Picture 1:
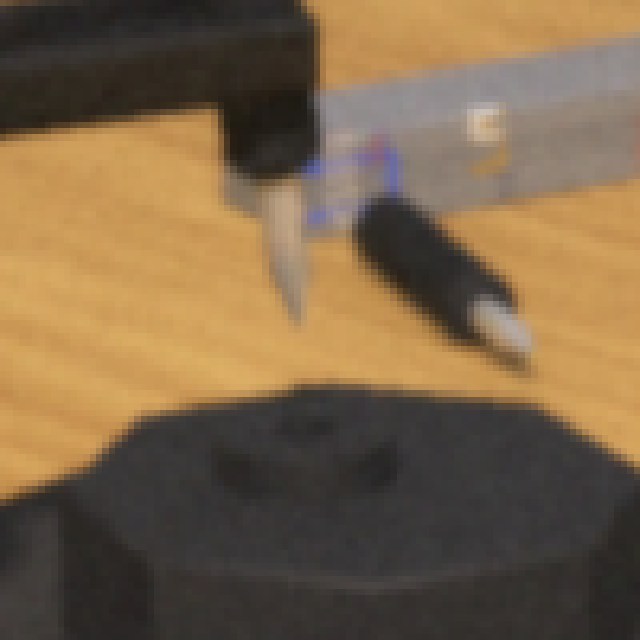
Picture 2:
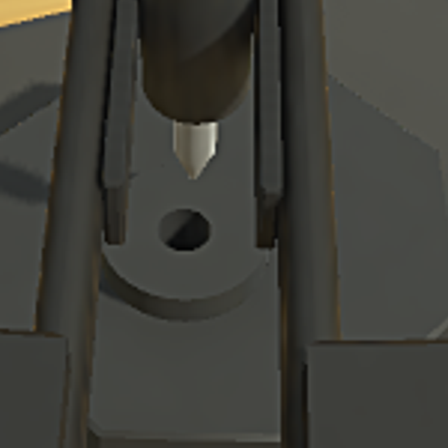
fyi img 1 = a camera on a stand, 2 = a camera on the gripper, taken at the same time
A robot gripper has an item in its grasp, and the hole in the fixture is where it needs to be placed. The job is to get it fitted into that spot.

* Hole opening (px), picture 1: (304, 428)
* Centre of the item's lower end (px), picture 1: (299, 327)
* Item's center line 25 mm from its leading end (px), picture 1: (265, 103)
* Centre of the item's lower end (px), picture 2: (193, 176)
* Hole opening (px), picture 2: (184, 229)
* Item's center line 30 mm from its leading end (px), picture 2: (197, 19)
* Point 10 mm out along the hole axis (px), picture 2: (185, 179)
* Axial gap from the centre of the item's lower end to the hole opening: 11.5 mm
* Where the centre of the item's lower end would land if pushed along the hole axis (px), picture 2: (191, 235)
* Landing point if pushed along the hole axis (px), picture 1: (301, 431)
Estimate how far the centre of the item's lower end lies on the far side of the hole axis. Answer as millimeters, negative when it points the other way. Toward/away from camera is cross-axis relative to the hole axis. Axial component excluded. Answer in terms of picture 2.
-0.7
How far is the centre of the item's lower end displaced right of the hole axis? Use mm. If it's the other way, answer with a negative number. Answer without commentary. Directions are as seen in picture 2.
0.9
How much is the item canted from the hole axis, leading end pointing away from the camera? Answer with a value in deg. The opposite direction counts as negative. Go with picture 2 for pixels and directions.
7.3
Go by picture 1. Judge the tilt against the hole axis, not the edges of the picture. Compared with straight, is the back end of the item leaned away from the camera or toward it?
Toward the camera
